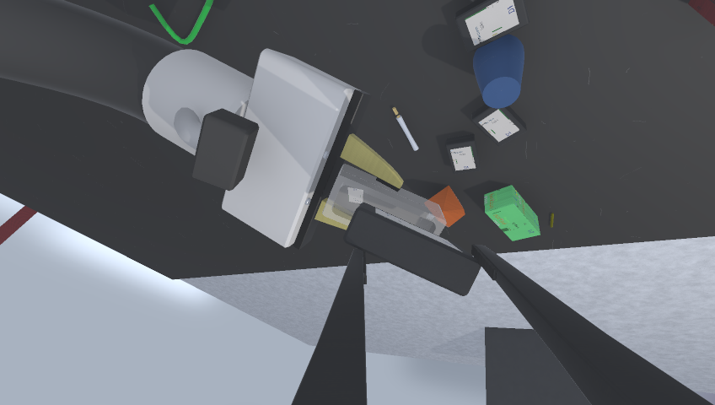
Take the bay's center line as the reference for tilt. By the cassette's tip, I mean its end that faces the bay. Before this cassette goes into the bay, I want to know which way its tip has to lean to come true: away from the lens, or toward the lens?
Toward the lens
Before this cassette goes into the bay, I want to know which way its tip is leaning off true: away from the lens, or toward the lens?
Away from the lens
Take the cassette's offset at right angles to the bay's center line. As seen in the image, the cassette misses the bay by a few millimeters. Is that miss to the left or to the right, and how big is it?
To the right, 11 mm
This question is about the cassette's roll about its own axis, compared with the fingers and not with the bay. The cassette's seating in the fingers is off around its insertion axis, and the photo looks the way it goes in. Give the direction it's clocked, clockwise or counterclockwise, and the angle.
clockwise, 26°
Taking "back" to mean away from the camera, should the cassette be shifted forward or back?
forward
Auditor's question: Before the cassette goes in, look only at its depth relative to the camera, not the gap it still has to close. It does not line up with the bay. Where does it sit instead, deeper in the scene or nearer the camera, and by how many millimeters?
Deeper in the scene, 5 mm
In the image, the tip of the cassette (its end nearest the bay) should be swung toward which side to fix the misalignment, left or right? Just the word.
right
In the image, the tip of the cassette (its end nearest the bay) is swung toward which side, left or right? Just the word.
left
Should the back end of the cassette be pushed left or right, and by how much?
Left, 3°
